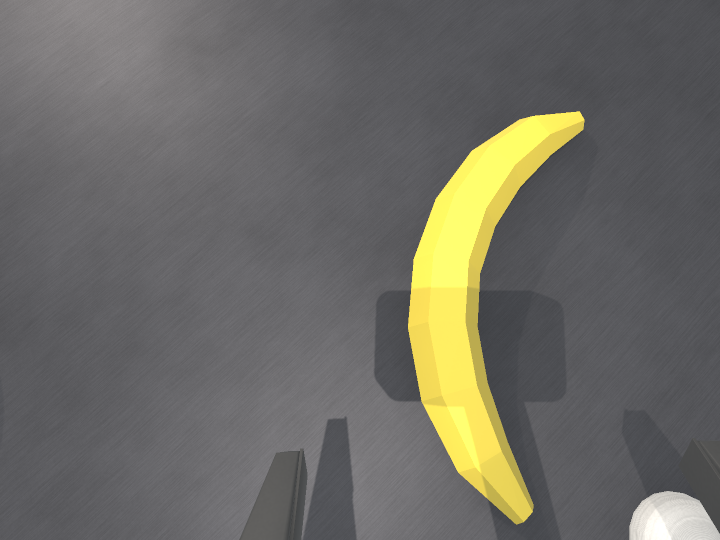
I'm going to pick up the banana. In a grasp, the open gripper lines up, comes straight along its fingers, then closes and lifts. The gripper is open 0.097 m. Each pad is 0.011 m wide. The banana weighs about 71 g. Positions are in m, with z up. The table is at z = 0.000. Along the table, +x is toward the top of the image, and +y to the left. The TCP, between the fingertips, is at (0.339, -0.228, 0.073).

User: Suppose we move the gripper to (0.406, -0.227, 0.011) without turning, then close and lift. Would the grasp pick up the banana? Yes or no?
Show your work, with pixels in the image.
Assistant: Open fingertips: (329, 276) and (563, 268)
Their height above the table: 0.011 m
Way in: clear.
The fingers overlap it by 0.026 m from their tips.
Width at the pads: 0.029 m
Once gripped, the pads press on it about 20° from head-on.
Weight: about 71 g
Center of mass: (473, 272)
The pads can hold that.
Answer: Yes

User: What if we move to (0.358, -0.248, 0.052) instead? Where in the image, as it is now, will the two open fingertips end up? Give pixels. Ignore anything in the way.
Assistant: (382, 391) and (700, 382)

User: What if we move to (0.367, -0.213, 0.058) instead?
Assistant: (266, 359) and (587, 349)
